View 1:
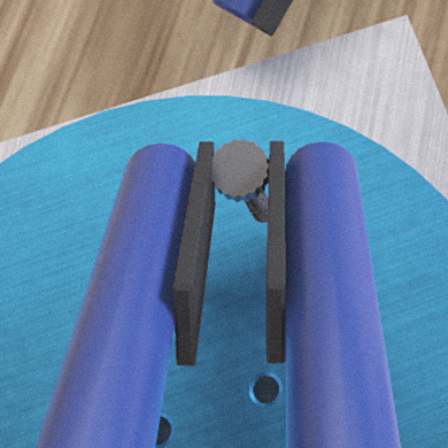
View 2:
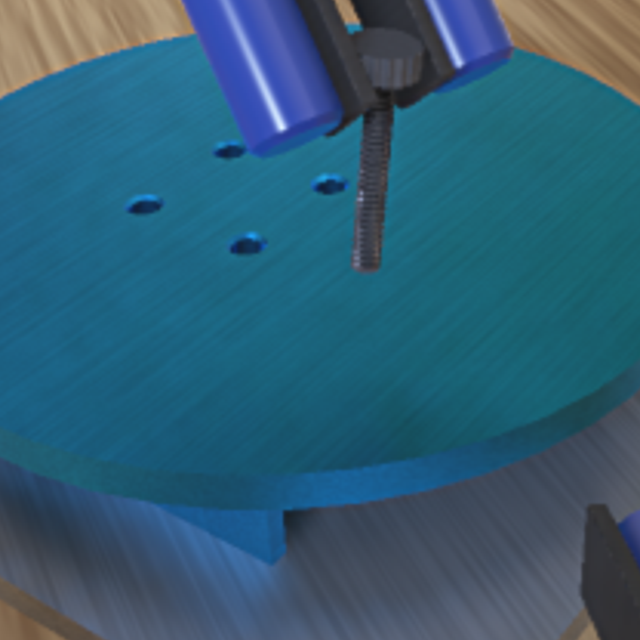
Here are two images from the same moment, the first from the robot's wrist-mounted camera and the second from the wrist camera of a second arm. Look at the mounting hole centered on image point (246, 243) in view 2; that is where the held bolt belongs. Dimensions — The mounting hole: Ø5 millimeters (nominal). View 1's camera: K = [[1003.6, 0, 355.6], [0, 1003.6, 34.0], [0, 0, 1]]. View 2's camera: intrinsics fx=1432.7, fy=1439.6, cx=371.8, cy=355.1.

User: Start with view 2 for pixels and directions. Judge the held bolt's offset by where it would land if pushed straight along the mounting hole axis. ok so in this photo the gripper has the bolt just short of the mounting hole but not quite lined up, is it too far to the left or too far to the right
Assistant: too far to the right

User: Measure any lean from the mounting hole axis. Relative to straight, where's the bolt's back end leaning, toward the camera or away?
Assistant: It's leaning away from the camera.

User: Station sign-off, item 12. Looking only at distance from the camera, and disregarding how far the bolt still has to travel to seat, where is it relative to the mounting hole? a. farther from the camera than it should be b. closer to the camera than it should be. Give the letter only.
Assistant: b

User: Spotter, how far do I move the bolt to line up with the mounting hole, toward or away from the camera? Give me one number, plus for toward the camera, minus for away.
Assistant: -26 mm

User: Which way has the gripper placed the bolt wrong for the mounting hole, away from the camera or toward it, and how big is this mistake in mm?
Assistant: Toward the camera, 26 mm.

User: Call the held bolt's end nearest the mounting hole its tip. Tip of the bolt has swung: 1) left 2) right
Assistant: 1

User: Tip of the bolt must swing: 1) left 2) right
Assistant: 2
